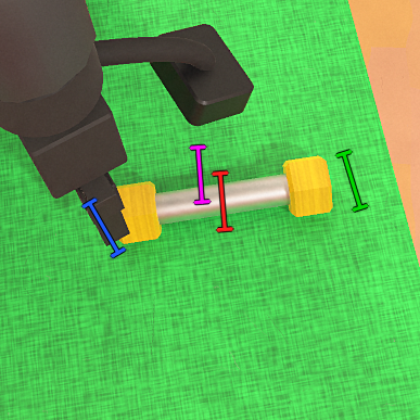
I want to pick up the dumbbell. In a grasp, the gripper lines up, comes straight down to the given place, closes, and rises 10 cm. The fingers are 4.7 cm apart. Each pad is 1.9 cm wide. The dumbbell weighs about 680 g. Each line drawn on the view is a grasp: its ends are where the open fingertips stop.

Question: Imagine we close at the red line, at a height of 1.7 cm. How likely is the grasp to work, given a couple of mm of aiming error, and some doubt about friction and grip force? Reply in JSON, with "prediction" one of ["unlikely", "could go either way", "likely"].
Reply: {"prediction": "likely"}
